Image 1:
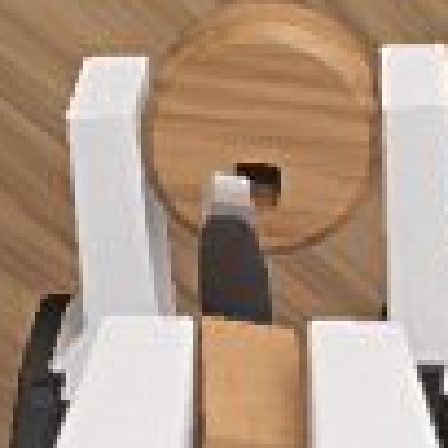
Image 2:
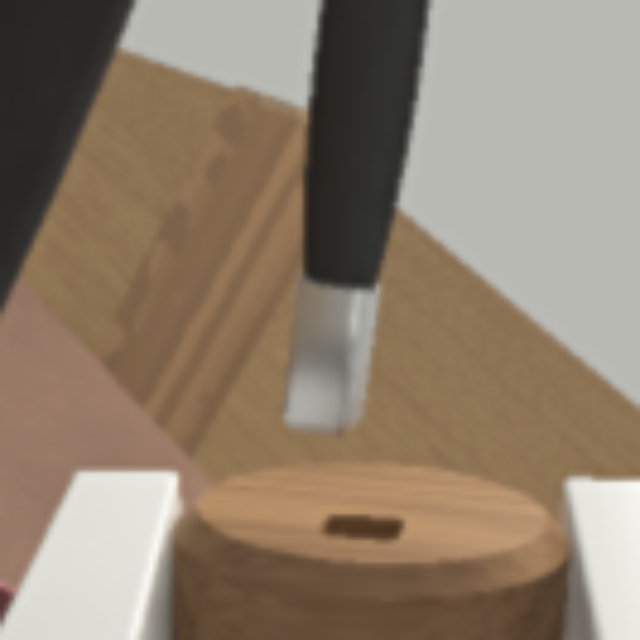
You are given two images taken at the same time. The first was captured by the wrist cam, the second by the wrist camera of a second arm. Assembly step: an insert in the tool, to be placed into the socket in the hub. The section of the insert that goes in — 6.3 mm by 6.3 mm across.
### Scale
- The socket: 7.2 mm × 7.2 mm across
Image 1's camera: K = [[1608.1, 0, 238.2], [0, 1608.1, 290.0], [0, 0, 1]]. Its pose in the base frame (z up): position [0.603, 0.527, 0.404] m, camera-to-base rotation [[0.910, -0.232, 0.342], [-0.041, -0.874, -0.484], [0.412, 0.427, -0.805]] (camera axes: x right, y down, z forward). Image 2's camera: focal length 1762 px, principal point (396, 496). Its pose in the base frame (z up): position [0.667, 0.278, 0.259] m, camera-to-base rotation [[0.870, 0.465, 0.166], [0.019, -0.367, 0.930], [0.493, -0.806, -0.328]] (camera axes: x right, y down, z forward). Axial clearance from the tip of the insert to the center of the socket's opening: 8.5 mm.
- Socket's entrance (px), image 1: (256, 185)
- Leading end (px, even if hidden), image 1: (225, 193)
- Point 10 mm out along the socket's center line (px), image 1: (254, 208)
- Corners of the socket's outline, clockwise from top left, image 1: (235, 160), (282, 165), (278, 209), (231, 205)
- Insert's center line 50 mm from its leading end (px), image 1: (239, 339)
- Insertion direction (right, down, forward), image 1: [0.05, -0.40, 0.92]
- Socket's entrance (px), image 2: (362, 526)
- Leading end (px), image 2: (320, 427)
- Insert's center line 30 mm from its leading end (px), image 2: (364, 84)
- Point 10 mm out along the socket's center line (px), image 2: (367, 418)
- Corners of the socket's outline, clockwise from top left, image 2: (329, 512), (407, 519), (397, 541), (315, 535)
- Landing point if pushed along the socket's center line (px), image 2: (317, 518)
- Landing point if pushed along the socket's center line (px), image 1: (228, 173)
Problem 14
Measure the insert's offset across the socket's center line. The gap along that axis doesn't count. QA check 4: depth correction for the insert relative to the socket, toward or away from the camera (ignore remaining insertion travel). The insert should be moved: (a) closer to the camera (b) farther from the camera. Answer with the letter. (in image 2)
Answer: a
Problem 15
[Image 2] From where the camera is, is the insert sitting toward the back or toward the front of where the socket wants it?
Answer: back
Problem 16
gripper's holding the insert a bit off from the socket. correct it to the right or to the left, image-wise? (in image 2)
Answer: to the right
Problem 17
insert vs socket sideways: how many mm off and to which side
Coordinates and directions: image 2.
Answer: 4 mm, left
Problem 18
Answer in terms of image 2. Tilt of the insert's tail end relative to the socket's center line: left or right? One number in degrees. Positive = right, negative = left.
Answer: 5
